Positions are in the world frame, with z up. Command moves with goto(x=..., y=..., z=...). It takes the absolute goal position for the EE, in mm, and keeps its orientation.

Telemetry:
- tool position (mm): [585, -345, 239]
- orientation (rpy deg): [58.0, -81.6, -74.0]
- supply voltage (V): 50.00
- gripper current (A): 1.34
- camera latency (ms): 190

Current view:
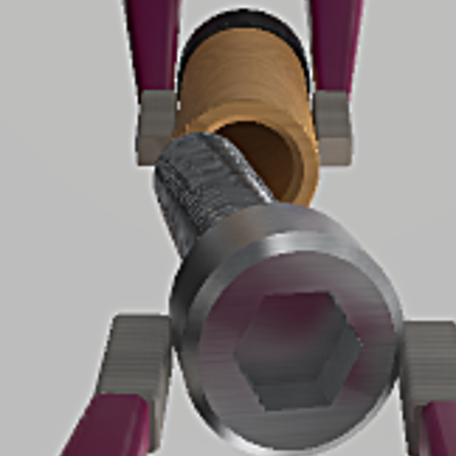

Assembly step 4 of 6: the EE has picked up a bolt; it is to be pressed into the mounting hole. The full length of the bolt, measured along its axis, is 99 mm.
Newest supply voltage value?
50.00 V
